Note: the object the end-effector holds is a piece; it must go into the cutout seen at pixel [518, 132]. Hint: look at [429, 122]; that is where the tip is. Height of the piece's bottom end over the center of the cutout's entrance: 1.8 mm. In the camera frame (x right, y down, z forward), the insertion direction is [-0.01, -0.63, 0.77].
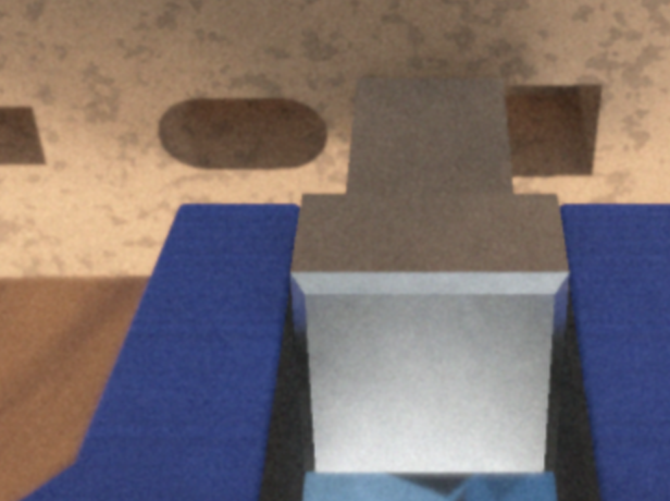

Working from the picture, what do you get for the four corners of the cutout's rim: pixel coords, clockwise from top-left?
[439, 85], [602, 84], [592, 176], [439, 177]

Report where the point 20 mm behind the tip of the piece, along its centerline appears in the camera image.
[429, 253]

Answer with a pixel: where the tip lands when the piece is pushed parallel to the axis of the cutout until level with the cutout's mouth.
[429, 109]

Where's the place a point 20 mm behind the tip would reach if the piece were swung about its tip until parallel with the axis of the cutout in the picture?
[432, 281]

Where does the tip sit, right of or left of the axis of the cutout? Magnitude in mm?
8.3 mm left

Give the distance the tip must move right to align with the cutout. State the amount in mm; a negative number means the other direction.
8.3

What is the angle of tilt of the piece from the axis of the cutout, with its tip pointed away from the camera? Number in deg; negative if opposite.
8.8

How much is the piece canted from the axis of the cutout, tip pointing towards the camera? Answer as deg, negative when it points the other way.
-8.8

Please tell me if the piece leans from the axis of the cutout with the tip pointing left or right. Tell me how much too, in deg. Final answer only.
0.1° right

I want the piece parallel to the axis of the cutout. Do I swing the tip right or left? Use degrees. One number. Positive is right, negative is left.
-0.1

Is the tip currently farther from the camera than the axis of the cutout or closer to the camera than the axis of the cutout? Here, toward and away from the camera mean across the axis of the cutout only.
closer

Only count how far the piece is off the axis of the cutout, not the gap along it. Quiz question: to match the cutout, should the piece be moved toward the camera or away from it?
Away from it
